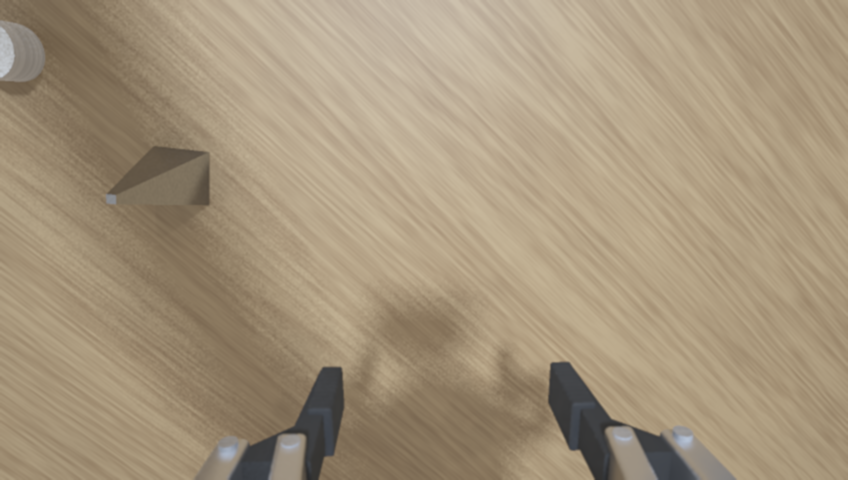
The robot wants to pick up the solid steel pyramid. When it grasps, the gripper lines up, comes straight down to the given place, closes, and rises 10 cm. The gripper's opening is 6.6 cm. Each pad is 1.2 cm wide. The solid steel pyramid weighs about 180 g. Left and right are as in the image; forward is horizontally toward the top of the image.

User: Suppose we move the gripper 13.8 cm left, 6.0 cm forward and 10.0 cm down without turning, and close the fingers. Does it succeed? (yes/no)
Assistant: yes

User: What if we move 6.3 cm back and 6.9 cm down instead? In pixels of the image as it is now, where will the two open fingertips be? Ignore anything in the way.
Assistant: (367, 426) and (503, 423)

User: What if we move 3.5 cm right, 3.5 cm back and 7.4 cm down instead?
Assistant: (440, 367) and (577, 365)

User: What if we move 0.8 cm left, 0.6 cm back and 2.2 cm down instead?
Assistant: (328, 369) and (509, 365)

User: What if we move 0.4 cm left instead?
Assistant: (331, 387) and (536, 382)

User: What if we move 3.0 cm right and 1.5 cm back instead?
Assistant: (435, 428) and (634, 423)

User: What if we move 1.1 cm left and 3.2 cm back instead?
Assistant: (314, 472) and (509, 467)

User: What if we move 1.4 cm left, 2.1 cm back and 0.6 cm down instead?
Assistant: (308, 432) and (500, 428)

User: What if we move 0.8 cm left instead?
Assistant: (319, 387) and (524, 383)
